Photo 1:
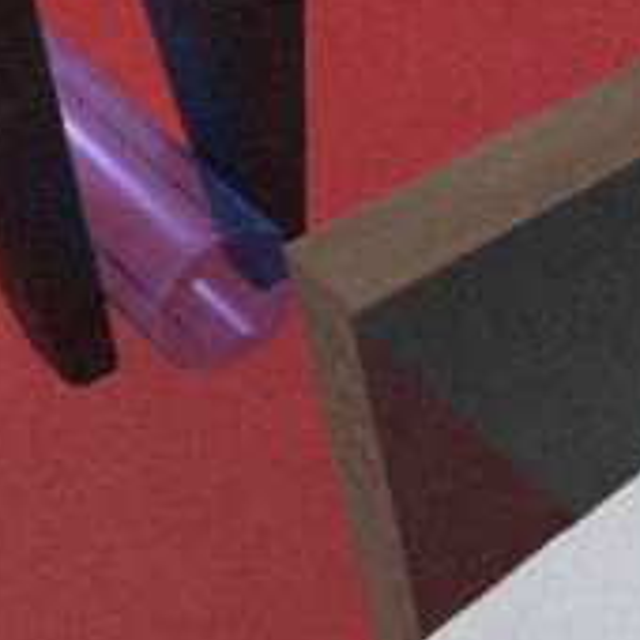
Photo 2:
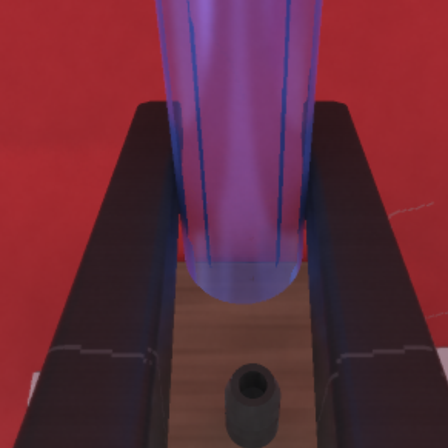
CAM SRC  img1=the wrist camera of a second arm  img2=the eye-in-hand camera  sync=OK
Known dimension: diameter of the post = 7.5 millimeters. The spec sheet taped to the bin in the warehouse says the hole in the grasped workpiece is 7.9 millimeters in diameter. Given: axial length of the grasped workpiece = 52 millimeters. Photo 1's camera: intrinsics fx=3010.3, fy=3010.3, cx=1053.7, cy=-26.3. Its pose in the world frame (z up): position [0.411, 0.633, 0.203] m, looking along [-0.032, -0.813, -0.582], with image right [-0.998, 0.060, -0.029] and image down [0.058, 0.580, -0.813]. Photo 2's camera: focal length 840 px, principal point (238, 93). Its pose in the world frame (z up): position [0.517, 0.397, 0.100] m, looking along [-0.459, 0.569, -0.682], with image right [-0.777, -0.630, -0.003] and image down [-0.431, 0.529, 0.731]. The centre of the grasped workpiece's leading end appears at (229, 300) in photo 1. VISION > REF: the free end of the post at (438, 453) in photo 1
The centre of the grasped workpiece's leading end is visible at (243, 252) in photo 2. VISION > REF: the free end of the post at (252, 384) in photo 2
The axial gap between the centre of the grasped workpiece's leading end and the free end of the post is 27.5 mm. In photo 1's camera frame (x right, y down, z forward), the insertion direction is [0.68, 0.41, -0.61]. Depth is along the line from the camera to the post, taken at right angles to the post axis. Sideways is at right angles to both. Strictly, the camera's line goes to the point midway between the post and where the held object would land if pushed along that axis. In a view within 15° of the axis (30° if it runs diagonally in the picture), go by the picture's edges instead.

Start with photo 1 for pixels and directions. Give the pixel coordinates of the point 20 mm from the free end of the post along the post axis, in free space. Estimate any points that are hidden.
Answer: (289, 316)

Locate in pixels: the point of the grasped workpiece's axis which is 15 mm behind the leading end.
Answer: (131, 209)

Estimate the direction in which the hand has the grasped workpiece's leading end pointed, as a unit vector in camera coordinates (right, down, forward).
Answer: [0.69, 0.42, -0.60]

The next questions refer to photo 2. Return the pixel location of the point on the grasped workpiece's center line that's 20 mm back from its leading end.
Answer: (241, 133)

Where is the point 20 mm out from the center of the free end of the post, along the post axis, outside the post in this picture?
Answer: (254, 308)

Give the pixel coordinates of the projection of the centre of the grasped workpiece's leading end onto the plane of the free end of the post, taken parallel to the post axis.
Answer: (243, 366)

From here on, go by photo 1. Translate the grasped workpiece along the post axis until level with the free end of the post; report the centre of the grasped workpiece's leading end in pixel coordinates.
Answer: (428, 487)

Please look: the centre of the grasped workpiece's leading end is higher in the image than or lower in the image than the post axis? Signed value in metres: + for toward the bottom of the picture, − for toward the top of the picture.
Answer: 0.0021

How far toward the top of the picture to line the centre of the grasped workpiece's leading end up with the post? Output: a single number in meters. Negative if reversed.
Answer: 0.0021

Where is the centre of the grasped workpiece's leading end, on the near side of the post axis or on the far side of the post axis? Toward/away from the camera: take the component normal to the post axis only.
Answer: far side

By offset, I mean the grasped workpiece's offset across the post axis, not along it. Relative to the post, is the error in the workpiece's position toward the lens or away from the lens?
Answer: Away from the lens
